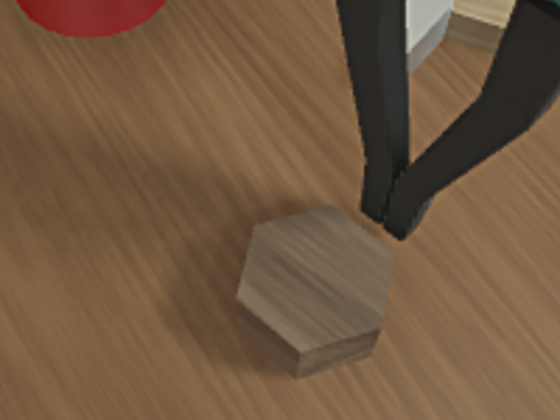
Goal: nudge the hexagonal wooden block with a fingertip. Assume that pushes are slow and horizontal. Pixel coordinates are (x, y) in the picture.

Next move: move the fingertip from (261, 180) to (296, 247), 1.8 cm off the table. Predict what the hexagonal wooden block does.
It slides along with almost no turn.
